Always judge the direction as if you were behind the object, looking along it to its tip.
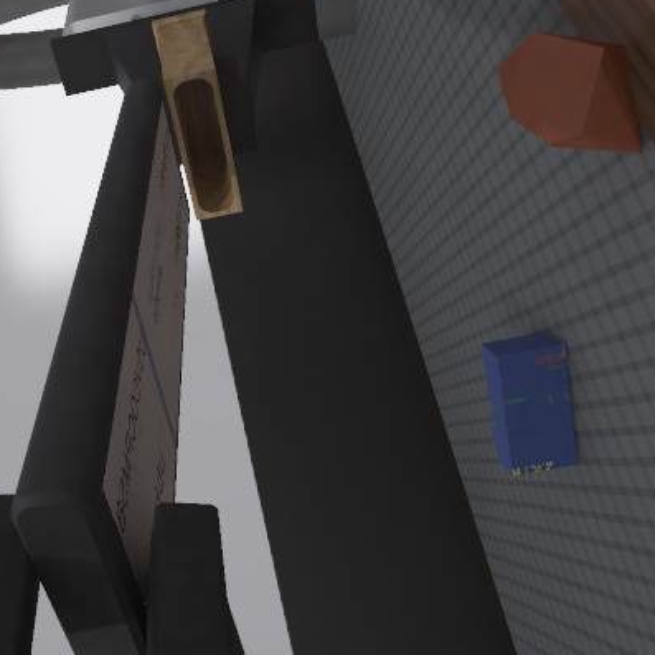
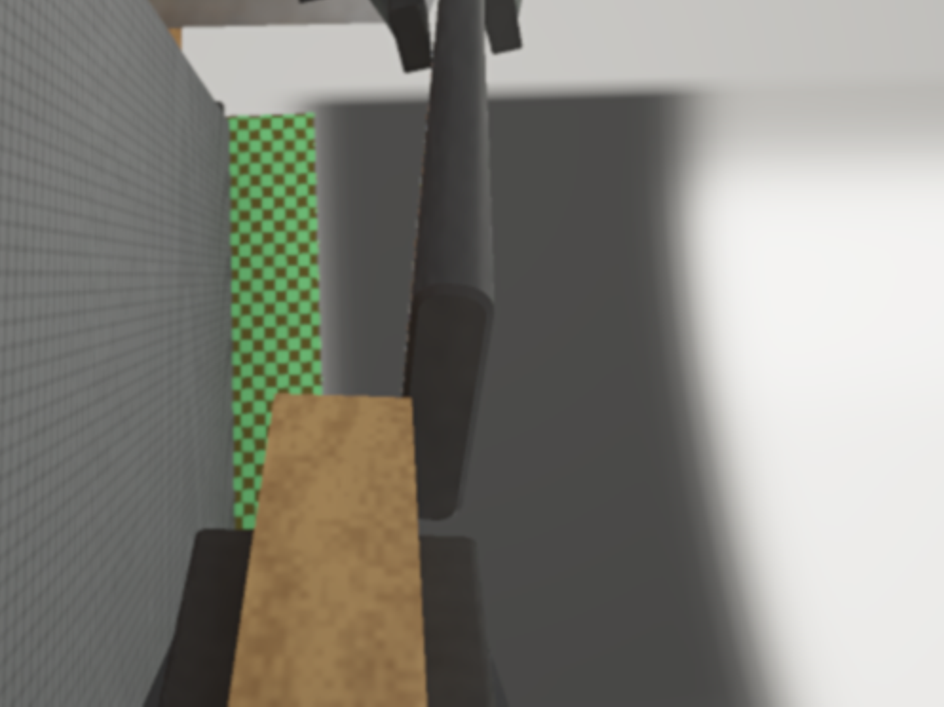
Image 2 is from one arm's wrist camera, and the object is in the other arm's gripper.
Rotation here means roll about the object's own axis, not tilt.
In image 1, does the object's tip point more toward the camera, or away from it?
away

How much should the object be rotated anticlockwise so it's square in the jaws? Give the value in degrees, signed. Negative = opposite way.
-17
